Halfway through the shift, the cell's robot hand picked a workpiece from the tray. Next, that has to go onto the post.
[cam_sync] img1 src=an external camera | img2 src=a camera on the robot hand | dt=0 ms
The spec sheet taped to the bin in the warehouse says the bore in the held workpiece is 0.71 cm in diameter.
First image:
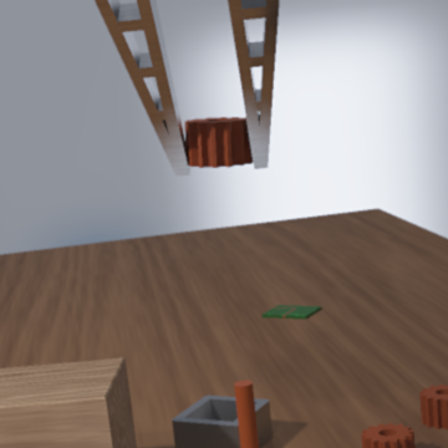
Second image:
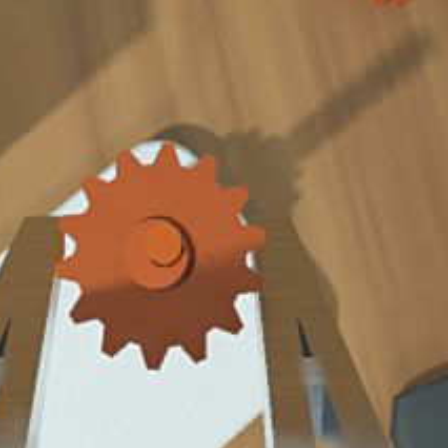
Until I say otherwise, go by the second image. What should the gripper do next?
Swing the workpiece's back end 3° left, pivoting on its bottom. Move the workpiece 2.7 mm up in the image. Then slide it straight on.
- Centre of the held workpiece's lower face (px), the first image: [220, 163]
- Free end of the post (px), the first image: [243, 383]
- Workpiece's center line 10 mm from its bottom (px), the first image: [218, 131]
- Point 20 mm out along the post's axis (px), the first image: [237, 325]
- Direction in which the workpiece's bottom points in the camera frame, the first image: [0.04, 0.97, 0.25]
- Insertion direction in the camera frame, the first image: [0.09, 0.97, 0.23]
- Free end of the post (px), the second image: [162, 243]
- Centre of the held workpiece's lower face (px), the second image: [155, 253]
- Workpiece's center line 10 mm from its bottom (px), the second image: [159, 253]
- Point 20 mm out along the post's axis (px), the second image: [160, 239]
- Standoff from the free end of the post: 73.6 mm
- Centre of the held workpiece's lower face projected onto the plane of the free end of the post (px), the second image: [164, 260]
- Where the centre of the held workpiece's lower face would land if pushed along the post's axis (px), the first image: [243, 385]
